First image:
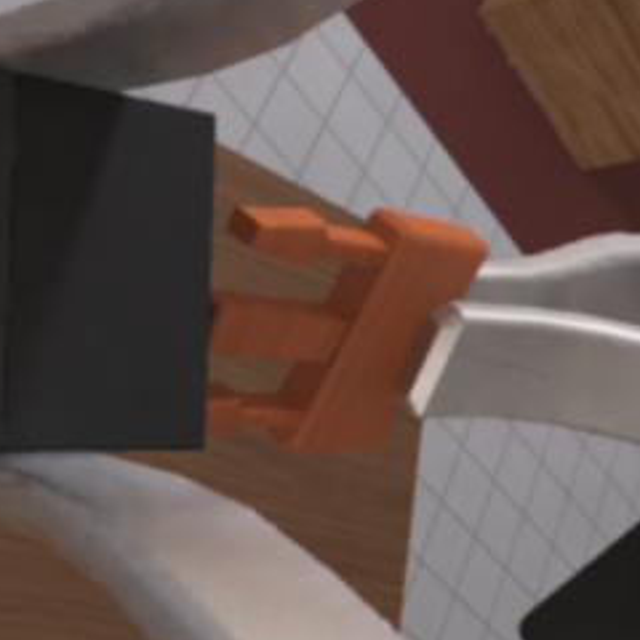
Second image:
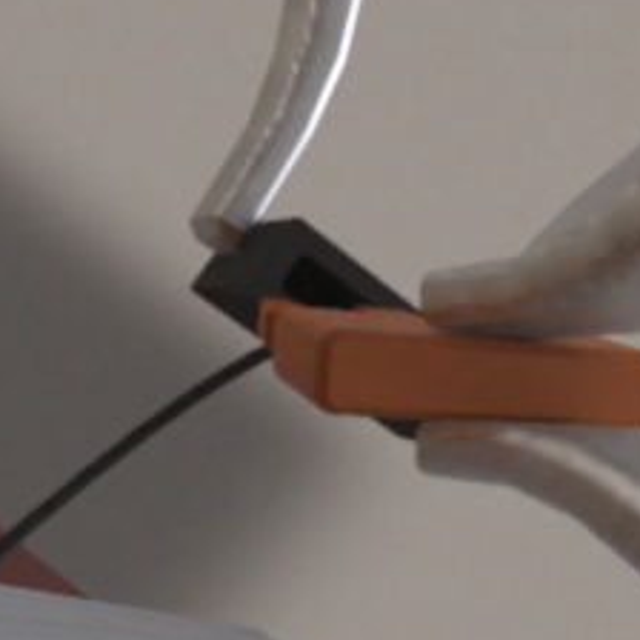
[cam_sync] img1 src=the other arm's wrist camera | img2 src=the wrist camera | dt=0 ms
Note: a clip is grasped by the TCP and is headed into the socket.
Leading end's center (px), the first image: (198, 320)
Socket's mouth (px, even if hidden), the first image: (179, 283)
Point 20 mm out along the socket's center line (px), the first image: (302, 294)
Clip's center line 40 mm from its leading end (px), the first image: (396, 339)
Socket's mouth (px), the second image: (392, 345)
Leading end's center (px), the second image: (375, 327)
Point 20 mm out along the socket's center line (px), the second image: (453, 354)
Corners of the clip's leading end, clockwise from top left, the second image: (260, 297), (483, 317), (479, 354), (258, 338)
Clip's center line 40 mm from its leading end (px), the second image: (488, 376)
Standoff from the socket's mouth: 3 mm
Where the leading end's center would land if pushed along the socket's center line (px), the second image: (367, 326)
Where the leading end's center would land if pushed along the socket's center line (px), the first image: (178, 318)

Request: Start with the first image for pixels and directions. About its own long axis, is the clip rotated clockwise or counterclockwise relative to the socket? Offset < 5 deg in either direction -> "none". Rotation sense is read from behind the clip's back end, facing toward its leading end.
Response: Counterclockwise

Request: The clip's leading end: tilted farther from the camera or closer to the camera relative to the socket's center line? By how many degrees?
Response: Closer, 6.1 deg

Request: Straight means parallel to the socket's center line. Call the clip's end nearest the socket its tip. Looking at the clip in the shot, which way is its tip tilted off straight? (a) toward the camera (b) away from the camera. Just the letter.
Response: a

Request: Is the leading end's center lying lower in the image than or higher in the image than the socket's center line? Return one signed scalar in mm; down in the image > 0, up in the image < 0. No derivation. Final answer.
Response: +4

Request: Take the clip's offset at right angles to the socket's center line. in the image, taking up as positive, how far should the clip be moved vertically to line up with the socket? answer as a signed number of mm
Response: +4 mm

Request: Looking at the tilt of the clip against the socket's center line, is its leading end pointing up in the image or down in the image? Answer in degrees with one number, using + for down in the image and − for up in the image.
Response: -1.0

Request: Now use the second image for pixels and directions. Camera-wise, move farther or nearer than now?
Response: Farther

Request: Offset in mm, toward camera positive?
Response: 4 mm

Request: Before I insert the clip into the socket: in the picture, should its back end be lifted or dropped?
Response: Lifted
